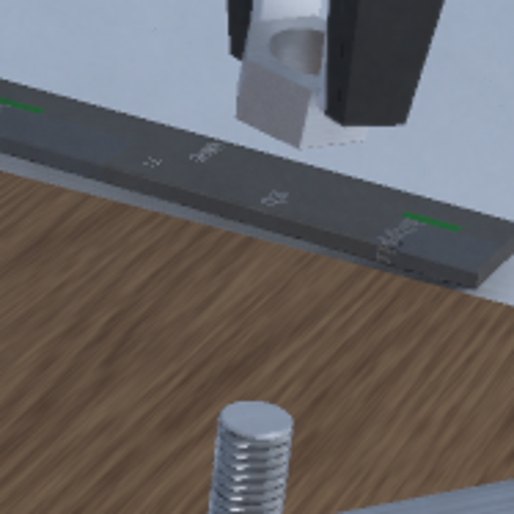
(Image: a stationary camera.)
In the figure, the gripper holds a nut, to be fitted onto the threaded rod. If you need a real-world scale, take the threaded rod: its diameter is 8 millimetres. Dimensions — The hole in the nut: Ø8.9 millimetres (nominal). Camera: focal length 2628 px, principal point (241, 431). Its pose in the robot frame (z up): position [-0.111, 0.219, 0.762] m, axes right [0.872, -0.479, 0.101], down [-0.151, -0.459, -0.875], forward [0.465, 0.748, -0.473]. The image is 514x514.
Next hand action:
Tilt the nut's top 5° to the left and 9° further from the camera, pivoting on its leading end. Shift the nut 1 mm to the left. Then push it straight on.
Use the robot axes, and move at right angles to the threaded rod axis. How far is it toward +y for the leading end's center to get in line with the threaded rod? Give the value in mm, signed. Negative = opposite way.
0
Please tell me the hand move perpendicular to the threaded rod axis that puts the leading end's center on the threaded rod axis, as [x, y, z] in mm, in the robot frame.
[-0.9, 0.1, 0.0]
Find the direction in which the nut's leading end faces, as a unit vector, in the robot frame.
[0.01, 0.17, -0.98]
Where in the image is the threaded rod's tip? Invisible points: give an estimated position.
(256, 417)
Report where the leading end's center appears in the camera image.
(300, 112)
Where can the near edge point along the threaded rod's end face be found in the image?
(254, 434)
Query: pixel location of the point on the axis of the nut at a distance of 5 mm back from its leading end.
(310, 68)
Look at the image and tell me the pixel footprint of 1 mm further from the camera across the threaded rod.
4.5
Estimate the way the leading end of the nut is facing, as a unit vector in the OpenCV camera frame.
[-0.17, 0.78, 0.60]
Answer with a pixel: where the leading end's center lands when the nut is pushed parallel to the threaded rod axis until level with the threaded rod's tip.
(264, 416)
